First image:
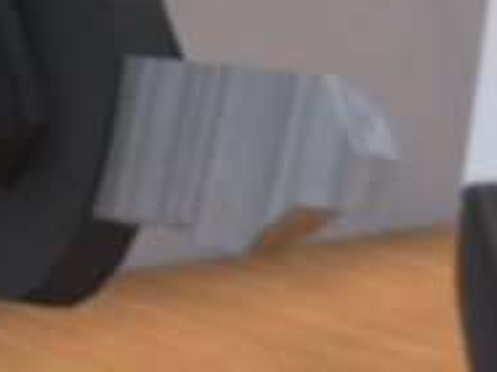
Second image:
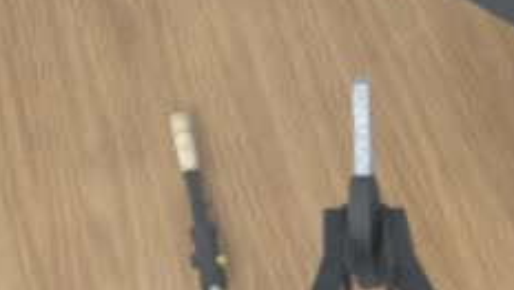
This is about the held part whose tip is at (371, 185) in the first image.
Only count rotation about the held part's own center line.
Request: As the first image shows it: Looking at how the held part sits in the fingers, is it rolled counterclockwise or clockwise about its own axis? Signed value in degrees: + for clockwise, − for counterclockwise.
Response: 11
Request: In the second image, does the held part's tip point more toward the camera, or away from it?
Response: Away
